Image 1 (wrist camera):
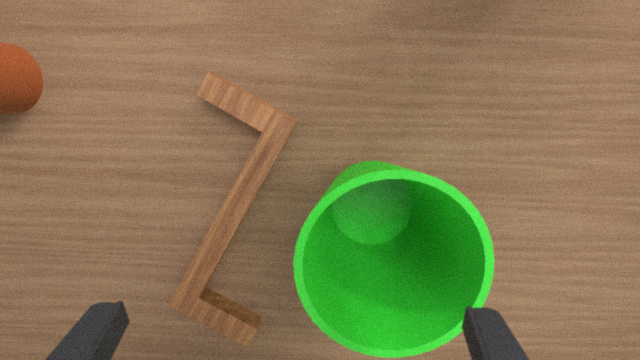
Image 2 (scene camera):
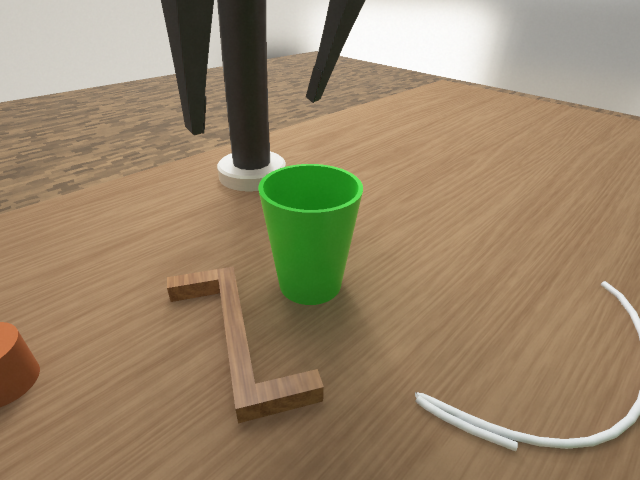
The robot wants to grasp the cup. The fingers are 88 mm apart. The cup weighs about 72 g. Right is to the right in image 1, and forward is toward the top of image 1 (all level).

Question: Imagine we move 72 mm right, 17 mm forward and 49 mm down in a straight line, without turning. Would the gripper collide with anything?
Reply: No
